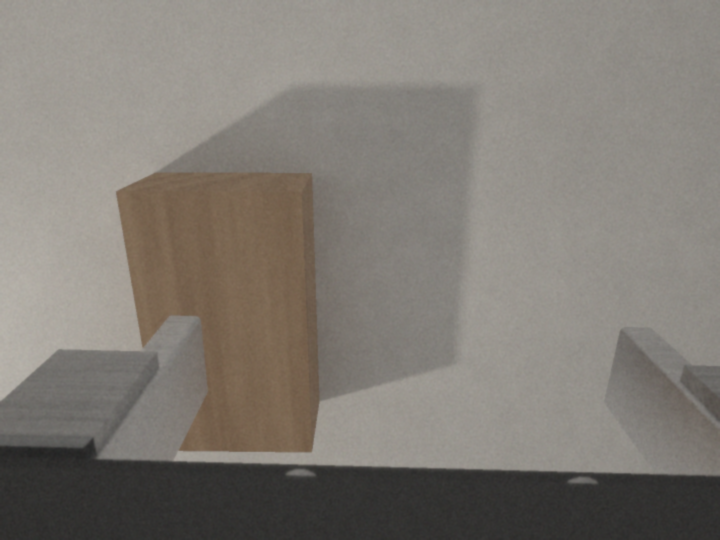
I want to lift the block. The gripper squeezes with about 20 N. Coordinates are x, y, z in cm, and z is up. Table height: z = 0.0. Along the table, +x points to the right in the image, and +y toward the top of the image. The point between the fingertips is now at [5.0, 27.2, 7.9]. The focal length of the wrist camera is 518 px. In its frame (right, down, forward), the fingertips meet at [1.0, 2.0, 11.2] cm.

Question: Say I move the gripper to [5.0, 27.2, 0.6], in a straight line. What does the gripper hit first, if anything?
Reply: The block

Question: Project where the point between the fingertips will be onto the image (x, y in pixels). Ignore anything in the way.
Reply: [392, 250]

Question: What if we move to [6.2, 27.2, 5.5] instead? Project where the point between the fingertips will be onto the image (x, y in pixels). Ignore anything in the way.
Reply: [444, 311]

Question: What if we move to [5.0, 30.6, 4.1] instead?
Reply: [401, 170]

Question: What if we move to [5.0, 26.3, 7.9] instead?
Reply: [403, 394]

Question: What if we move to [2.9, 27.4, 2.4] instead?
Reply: [326, 263]

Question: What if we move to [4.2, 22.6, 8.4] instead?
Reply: [367, 536]

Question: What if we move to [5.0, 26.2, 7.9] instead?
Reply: [405, 398]
